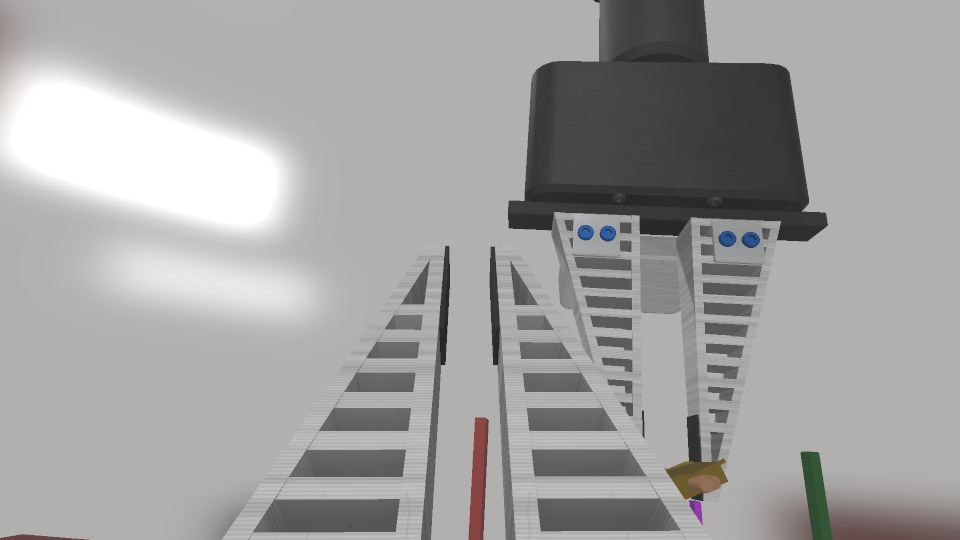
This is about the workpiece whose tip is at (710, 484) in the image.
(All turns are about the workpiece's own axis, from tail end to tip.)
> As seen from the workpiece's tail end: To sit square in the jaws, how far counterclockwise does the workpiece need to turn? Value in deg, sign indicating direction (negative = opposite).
25

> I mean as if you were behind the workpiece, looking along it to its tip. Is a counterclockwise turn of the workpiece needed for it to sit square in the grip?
Yes

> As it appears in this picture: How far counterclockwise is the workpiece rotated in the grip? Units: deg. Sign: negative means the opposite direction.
25

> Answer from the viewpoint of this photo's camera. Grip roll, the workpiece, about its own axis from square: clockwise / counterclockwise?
Counterclockwise
